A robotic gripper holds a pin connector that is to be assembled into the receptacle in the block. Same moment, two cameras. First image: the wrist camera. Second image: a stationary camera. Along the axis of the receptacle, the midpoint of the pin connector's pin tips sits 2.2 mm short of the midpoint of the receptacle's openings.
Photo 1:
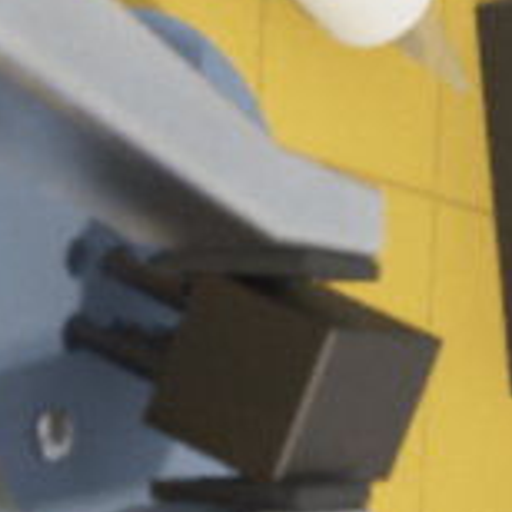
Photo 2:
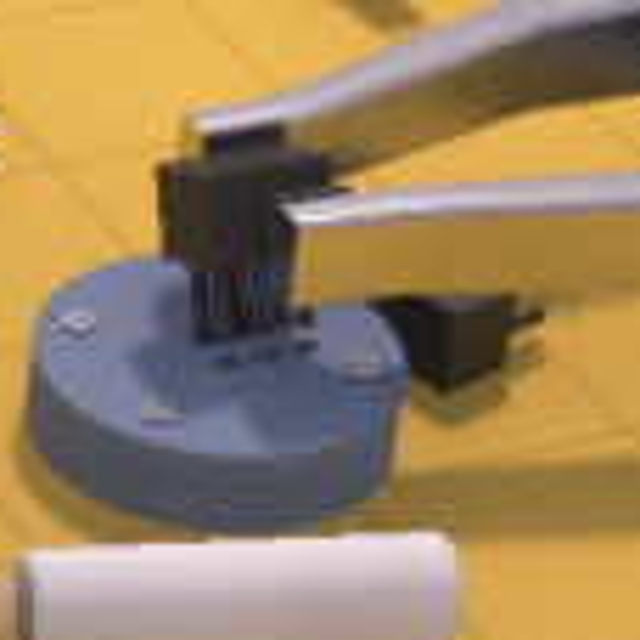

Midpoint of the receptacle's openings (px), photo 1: [122, 301]
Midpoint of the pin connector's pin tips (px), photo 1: [139, 301]
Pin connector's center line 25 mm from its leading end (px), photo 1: [325, 393]
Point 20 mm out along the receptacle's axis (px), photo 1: [283, 303]
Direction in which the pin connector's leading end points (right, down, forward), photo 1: [-0.85, -0.40, 0.36]
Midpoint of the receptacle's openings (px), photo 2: [253, 341]
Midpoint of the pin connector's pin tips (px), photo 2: [255, 330]
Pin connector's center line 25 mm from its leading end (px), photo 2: [244, 186]
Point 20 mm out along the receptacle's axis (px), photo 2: [266, 240]
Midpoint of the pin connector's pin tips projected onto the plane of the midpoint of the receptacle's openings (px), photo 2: [253, 341]
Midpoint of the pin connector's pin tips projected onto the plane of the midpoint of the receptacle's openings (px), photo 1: [122, 300]
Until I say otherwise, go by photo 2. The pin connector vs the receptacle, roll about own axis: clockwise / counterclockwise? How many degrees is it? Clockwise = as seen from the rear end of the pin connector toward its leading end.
0°
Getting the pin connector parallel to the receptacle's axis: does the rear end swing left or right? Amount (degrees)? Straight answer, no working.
Right, 11°
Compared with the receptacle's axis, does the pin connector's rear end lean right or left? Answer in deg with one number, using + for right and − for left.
-11
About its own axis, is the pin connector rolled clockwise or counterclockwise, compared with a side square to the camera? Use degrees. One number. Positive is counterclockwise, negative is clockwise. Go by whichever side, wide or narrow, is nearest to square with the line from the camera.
+29
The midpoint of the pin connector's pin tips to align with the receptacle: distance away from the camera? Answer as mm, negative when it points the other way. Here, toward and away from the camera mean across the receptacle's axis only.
0
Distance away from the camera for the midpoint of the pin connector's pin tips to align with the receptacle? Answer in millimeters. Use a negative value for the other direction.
0
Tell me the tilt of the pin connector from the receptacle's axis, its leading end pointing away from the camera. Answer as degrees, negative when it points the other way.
-18
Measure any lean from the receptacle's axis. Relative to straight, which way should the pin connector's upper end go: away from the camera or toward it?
Its upper end should go toward the camera.
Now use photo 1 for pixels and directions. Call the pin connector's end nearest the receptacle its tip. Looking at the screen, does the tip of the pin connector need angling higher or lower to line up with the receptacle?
Lower
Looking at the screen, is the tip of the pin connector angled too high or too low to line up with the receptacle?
Too high
